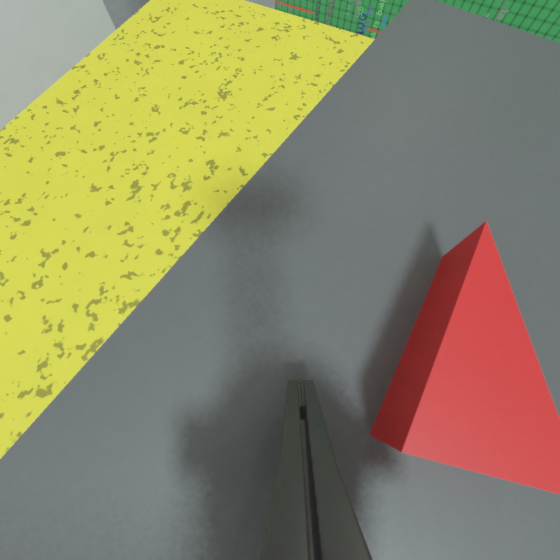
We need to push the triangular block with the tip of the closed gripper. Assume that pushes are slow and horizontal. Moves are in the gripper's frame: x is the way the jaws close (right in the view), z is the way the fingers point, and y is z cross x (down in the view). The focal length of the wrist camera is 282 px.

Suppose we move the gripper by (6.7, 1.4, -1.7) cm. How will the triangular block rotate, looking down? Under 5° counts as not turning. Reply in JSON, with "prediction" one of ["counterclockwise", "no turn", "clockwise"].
{"prediction": "counterclockwise"}

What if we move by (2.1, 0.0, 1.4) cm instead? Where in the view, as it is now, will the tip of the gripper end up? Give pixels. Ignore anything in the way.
(336, 365)

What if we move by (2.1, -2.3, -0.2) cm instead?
(347, 355)
